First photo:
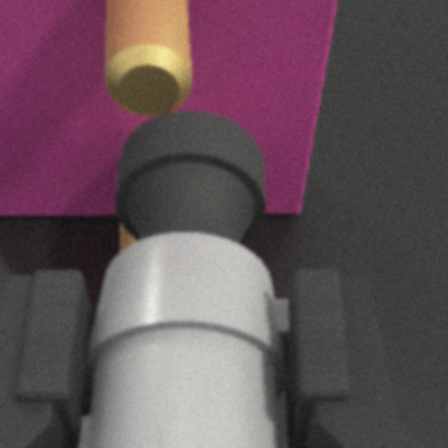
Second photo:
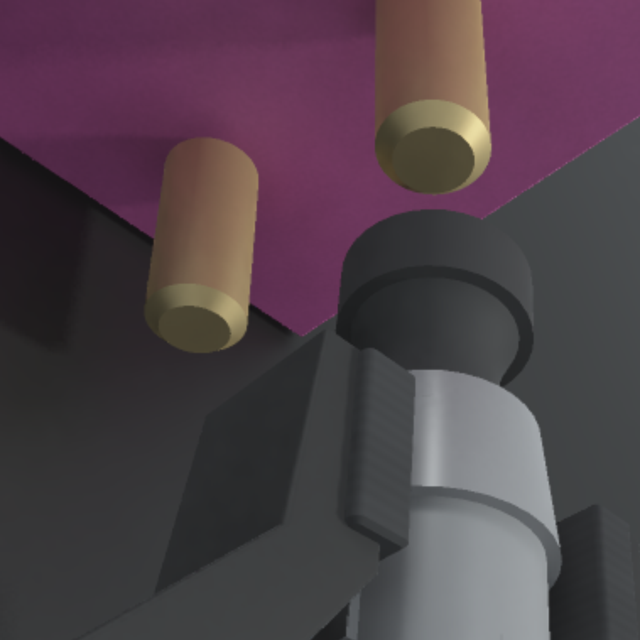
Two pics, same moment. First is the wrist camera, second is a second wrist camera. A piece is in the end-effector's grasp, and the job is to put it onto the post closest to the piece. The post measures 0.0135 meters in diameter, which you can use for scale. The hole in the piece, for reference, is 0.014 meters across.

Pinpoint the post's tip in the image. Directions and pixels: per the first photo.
(148, 90)
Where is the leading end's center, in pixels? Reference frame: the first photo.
(192, 166)
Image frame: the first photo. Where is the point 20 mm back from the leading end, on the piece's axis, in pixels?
(189, 267)
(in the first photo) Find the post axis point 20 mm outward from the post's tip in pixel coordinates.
(150, 183)
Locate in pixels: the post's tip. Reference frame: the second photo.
(433, 161)
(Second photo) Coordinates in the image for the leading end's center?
(437, 283)
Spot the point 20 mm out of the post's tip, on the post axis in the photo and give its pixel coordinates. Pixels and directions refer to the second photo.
(437, 291)
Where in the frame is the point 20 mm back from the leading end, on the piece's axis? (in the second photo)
(432, 416)
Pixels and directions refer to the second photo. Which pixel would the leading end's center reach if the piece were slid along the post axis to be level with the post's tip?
(434, 216)
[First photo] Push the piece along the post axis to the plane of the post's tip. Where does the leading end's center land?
(189, 118)
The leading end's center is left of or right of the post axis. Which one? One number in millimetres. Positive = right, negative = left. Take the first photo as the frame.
+6.2
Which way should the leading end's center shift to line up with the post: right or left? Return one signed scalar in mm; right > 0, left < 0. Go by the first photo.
-6.2
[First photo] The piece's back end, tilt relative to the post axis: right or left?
left
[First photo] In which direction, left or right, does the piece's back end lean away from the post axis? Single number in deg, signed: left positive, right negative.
+4
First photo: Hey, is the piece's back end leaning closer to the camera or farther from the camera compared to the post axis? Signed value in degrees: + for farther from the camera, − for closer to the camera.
0
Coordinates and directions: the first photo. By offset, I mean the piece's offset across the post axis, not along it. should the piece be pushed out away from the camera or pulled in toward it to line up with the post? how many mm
pulled in toward the camera, 5.6 mm
